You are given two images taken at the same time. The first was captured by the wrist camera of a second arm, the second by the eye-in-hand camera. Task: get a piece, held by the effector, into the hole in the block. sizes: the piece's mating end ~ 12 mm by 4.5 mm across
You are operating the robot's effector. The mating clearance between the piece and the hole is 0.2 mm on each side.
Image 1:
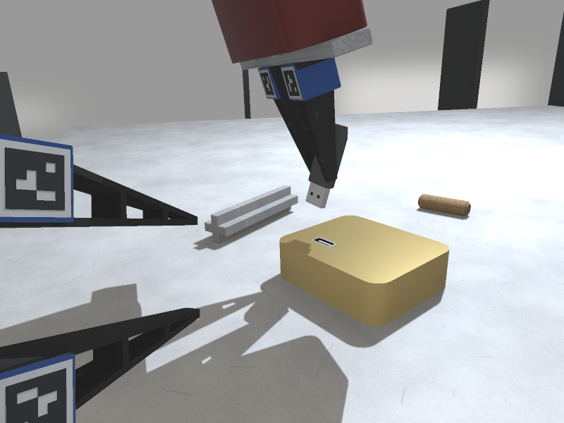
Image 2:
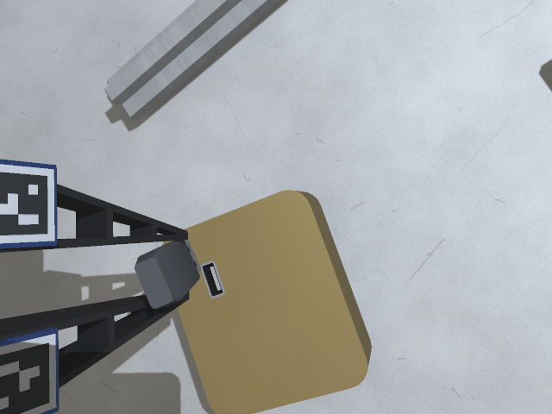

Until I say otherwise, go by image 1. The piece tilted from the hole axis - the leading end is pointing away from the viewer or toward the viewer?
Toward
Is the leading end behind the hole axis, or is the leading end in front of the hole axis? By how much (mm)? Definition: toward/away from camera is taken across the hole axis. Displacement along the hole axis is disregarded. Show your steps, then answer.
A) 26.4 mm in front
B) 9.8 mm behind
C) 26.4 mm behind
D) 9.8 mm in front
Image 1: leading end at x=315, y=204, hole at x=323, y=241
Image 2: leading end at x=189, y=256, hole at x=212, y=279
Let g be the gap along the axis, d the offset away from image 1's camera, and s the offset to the right in image 1
s ≈ -5.0 mm
In image 1 it looks 21.1 mm out along the axis: 0.92 g + 0.39 d = 21.1
In image 2 it looks 4.8 mm out along the axis: 0.43 g - 0.65 d - 0.62 s = 4.8
Solving: g = 18.8 mm, d = 9.8 mm
Final answer: B
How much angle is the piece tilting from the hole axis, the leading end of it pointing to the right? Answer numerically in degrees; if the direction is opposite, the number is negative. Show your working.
Leading end at x=315, y=204
30 mm back along its center line: x=329, y=153
If it were straight, that would be at x=314, y=152
The difference has a component of 14.2 px to the right
At about 1.83 px/mm, that's 14.2 / 1.83 = 7.8 mm
Its tail end leans asin(7.8 / 30) = 15° that way, so its leading end points to the left
Final answer: -15
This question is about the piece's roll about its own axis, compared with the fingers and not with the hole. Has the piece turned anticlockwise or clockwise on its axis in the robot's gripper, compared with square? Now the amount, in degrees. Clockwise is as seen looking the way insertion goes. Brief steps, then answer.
Across its leading end, its midline runs from x=307, y=201 to x=322, y=208
Square in the fingers, that would run from x=310, y=201 to x=319, y=208
So it's rolled about 22° anticlockwise
Final answer: 22 degrees anticlockwise
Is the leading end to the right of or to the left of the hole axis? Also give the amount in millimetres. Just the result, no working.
5.0 mm left
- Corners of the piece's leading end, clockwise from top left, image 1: x=305, y=201, x=310, y=201, x=325, y=208, x=320, y=208
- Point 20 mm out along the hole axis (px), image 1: x=324, y=208
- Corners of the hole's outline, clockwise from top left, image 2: x=201, y=266, x=212, y=262, x=223, y=292, x=212, y=296
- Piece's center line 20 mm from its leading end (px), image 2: x=176, y=266
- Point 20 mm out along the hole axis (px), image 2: x=189, y=288
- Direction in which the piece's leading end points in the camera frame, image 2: [-0.01, -0.03, 1.00]
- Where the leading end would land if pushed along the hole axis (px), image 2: x=211, y=251
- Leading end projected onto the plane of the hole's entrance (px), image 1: x=315, y=235
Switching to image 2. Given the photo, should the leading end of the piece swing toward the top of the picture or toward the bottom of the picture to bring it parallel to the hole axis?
Down
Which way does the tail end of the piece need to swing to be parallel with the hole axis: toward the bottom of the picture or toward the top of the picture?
Up
